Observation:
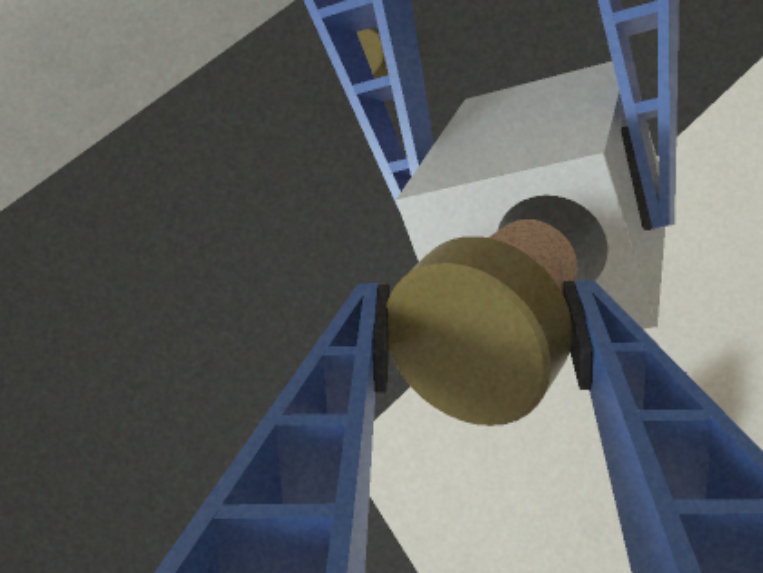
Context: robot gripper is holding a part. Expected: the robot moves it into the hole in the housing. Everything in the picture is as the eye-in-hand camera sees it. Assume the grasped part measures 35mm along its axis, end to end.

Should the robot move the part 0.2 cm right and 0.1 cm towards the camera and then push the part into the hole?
Not yet. Swing the part's tail end 11 degrees right and 3 degrees towards the camera, pivoting on its tip. Then make that move, and push it straight in.
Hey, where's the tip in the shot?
(534, 260)
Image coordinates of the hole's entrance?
(551, 246)
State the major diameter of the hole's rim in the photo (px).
113 px
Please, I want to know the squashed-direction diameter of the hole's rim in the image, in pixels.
98 px
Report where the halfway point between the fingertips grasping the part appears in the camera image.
(475, 301)
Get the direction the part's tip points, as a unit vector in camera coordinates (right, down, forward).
[0.47, -0.33, 0.82]
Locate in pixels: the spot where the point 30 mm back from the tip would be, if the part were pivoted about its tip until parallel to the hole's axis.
(508, 338)
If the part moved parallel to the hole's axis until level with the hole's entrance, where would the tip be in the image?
(538, 248)
